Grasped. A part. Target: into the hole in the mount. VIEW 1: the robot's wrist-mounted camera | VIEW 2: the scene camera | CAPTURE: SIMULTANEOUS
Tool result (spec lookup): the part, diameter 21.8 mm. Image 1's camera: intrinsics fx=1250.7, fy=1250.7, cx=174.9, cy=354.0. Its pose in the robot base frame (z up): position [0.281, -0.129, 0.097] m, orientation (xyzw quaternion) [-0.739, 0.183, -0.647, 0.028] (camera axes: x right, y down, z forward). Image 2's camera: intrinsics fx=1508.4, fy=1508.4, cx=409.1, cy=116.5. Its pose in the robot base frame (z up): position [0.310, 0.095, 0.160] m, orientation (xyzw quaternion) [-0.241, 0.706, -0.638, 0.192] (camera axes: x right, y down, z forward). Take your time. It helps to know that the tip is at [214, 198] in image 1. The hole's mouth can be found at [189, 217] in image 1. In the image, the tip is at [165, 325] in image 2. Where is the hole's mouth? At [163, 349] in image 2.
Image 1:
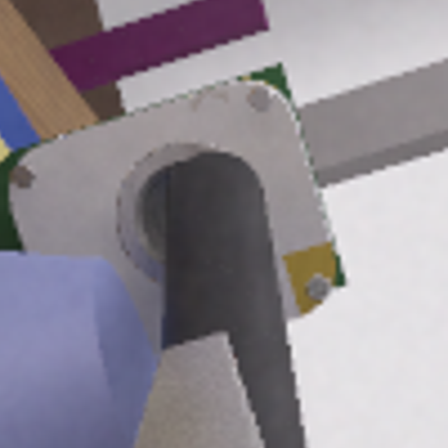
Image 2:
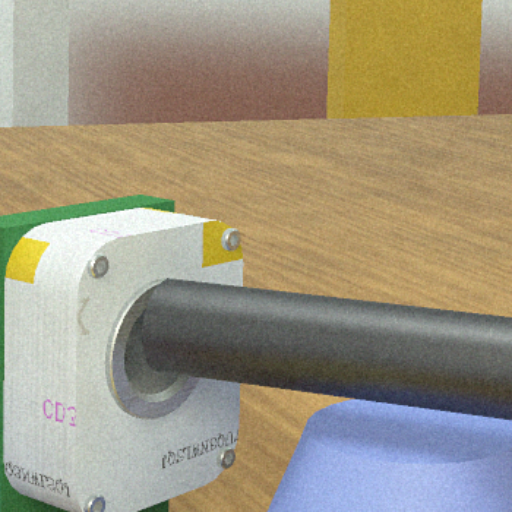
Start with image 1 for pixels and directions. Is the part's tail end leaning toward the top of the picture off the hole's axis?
no
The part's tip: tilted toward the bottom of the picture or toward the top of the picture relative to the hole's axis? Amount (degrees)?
15° up
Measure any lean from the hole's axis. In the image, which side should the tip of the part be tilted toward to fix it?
Right
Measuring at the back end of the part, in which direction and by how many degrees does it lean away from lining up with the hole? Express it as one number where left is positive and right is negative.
-5°
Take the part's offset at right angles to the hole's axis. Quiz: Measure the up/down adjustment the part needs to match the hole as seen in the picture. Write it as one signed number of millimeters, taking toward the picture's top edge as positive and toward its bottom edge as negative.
-4.6 mm
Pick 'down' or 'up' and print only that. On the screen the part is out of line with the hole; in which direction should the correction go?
down
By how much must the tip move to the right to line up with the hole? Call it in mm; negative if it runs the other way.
-5.9
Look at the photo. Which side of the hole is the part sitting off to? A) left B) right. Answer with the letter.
B
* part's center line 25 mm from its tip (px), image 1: [217, 244]
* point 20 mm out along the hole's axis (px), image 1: [180, 229]
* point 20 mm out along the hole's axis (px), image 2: [225, 365]
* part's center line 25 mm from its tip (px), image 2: [262, 337]
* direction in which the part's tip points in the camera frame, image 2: [-0.94, -0.06, 0.33]
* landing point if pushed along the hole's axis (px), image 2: [155, 322]
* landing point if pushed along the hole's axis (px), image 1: [215, 196]
